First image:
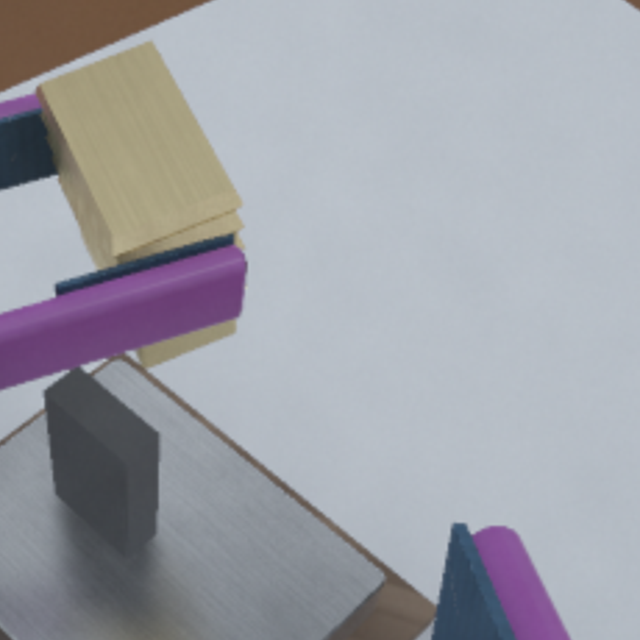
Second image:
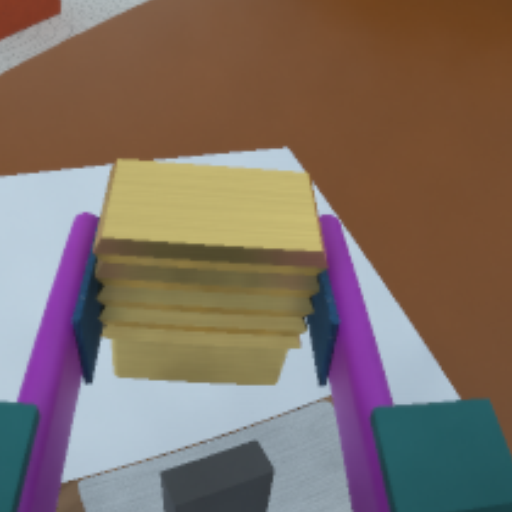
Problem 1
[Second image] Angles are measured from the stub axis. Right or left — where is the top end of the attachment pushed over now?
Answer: It is pushed over to the right.
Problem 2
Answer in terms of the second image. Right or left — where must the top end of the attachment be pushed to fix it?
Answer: It must be pushed to the left.
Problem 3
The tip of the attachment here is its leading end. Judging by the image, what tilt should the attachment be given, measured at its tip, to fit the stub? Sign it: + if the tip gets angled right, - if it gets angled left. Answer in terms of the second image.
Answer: 4°
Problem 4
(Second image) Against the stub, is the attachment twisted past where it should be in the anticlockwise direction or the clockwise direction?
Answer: clockwise
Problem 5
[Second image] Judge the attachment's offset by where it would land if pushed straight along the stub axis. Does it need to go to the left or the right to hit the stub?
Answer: right
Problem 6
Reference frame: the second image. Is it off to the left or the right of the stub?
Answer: left
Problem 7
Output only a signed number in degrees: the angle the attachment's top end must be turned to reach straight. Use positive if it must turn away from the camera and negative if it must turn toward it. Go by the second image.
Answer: 8
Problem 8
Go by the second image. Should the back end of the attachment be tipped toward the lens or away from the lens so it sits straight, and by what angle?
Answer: Away from the lens, 8°
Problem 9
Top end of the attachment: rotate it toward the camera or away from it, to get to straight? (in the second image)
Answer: Away
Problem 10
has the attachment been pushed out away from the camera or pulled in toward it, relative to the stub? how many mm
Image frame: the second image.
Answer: pushed out away from the camera, 12.8 mm
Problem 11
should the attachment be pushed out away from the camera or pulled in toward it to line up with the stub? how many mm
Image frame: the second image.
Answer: pulled in toward the camera, 12.8 mm
